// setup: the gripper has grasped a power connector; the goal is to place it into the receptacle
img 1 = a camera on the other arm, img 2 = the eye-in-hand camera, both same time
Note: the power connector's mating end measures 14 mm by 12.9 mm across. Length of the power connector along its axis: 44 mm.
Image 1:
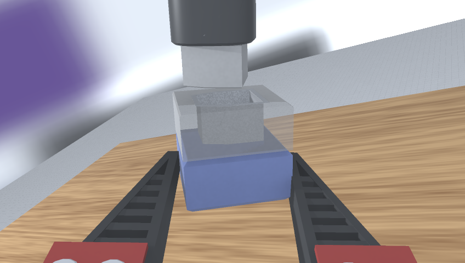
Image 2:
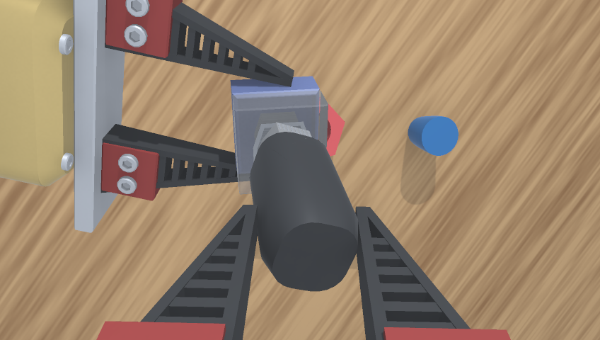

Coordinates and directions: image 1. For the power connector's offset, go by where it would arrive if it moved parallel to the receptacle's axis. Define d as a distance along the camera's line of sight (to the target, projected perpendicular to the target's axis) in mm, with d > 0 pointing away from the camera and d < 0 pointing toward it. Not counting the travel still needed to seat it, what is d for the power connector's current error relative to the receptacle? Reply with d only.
-0.6
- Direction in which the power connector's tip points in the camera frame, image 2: [-0.16, -0.50, 0.85]
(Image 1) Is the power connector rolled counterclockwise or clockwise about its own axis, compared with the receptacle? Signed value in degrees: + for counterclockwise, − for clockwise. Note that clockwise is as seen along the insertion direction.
-19
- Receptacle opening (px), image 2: (282, 151)
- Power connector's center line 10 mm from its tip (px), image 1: (214, 40)
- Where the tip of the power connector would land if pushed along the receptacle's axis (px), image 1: (217, 98)
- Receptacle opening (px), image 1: (227, 97)
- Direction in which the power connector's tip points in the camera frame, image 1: [0.03, 0.94, 0.33]
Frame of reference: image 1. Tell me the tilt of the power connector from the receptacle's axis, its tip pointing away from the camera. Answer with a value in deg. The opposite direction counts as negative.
0
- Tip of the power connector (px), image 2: (283, 149)
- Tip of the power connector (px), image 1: (216, 82)
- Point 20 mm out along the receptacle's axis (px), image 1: (224, 12)
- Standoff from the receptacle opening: 4.0 mm
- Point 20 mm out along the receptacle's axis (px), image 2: (293, 190)
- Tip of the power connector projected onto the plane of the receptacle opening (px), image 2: (281, 143)
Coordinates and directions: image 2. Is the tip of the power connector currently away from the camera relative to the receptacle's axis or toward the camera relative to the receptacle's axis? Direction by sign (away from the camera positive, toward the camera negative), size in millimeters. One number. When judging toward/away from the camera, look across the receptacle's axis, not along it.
-2.5
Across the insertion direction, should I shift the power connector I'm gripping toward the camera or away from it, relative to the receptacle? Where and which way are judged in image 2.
I should shift it away from the camera.
